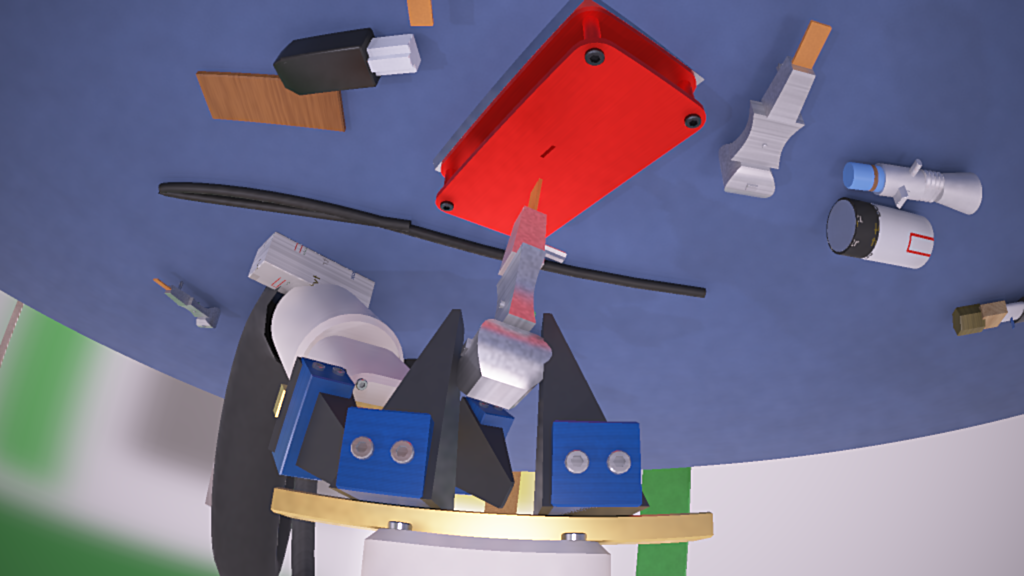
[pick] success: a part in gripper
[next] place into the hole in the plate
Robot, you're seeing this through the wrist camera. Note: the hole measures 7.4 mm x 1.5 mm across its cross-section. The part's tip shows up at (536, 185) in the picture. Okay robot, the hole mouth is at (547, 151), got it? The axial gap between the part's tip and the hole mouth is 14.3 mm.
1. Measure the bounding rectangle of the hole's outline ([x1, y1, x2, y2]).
[539, 145, 556, 158]

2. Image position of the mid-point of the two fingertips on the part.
(502, 320)

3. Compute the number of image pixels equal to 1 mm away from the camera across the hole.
1.9

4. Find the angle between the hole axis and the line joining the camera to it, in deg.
49°

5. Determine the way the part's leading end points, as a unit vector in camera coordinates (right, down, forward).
[0.15, -0.75, 0.64]

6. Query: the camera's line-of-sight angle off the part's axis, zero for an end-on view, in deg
38°

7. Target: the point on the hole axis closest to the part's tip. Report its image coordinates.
(547, 184)

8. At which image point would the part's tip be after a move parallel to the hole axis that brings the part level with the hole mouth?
(537, 153)

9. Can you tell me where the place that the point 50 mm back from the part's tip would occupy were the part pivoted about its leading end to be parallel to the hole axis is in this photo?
(533, 329)

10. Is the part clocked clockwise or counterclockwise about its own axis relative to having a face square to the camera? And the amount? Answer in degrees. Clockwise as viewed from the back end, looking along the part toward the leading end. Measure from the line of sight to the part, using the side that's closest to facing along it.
Clockwise, 15°

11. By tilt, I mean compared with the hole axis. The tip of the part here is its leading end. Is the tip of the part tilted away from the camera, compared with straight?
Yes

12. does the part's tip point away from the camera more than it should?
yes

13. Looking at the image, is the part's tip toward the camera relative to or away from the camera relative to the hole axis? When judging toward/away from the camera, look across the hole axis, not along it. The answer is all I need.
Away

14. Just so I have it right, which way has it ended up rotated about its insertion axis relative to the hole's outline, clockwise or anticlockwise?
Anticlockwise

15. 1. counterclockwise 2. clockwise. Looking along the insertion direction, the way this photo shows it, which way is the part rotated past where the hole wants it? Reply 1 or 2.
1

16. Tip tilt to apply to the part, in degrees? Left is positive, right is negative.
+6°

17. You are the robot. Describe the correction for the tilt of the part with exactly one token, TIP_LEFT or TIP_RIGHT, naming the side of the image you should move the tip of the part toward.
TIP_LEFT

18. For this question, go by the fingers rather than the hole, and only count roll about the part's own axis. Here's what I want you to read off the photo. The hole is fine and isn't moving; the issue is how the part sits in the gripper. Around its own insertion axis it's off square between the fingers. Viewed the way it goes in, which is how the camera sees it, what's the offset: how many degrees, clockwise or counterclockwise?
21 degrees clockwise
